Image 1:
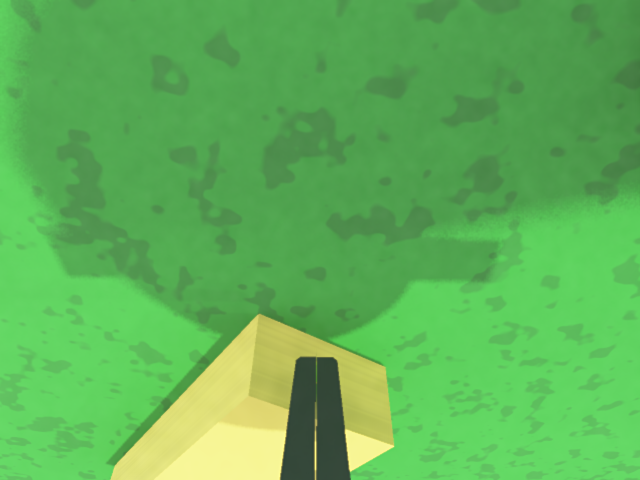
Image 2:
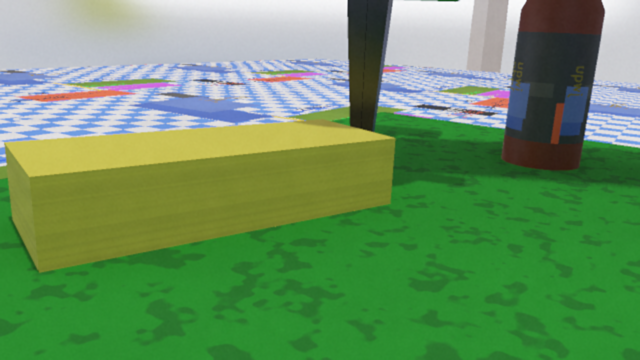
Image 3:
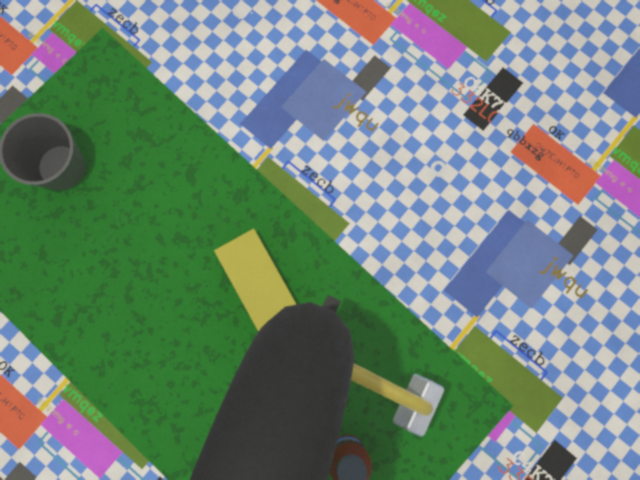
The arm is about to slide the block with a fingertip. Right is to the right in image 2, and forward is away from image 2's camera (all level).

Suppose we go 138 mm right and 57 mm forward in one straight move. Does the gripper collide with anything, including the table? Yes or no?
Yes
